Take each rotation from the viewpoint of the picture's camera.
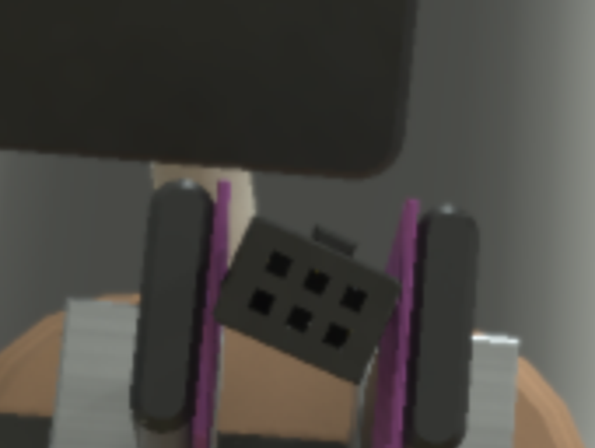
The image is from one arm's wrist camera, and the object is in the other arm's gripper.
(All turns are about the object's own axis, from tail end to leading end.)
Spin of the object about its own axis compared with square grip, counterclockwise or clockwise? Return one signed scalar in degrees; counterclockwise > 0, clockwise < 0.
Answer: -19

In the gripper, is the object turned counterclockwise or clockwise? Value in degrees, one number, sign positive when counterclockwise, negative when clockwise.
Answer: -19
